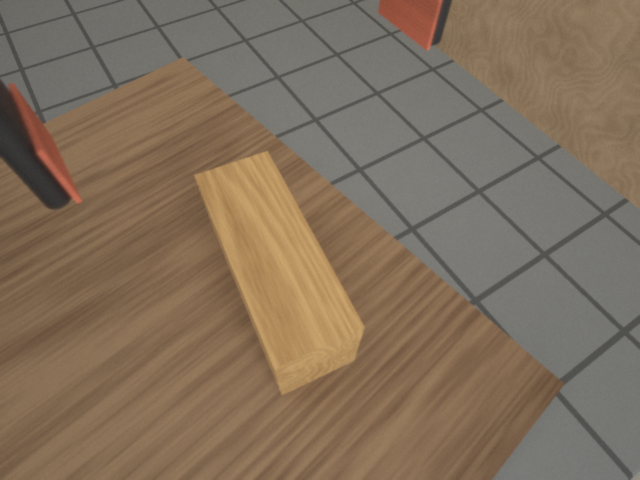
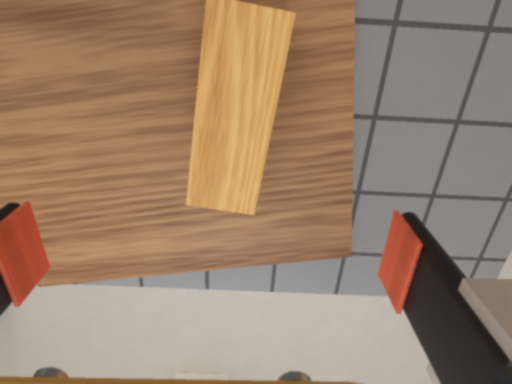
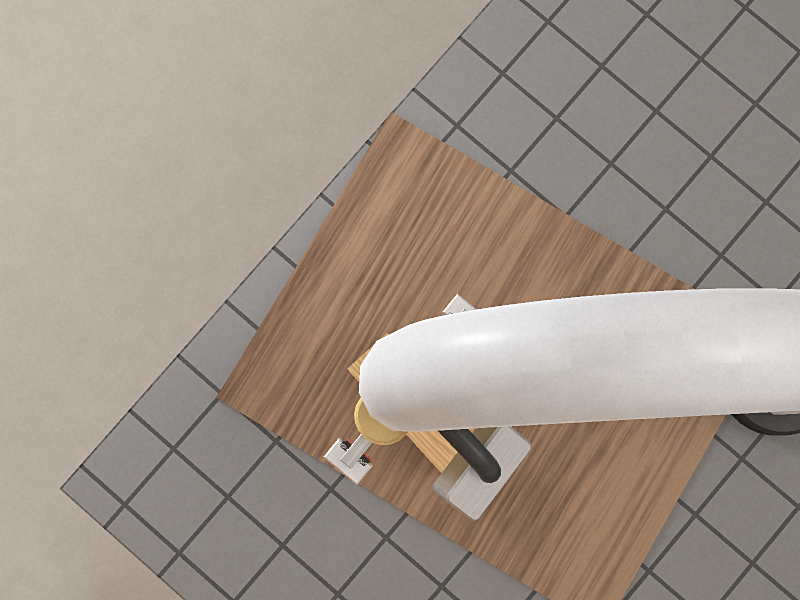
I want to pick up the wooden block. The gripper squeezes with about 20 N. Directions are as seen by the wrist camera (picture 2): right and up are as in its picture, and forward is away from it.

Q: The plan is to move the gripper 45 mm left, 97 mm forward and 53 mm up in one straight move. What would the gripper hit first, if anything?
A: The wooden block

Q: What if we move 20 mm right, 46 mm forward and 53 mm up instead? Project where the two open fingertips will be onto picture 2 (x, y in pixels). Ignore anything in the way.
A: [156, 97] and [391, 104]

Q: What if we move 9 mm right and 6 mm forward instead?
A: [83, 234] and [407, 241]

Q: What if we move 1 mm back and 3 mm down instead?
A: [40, 247] and [385, 254]

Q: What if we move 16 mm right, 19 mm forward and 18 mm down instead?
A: [119, 280] and [409, 286]

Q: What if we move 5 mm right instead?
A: [57, 235] and [400, 243]

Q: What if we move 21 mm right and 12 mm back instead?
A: [94, 241] and [481, 250]
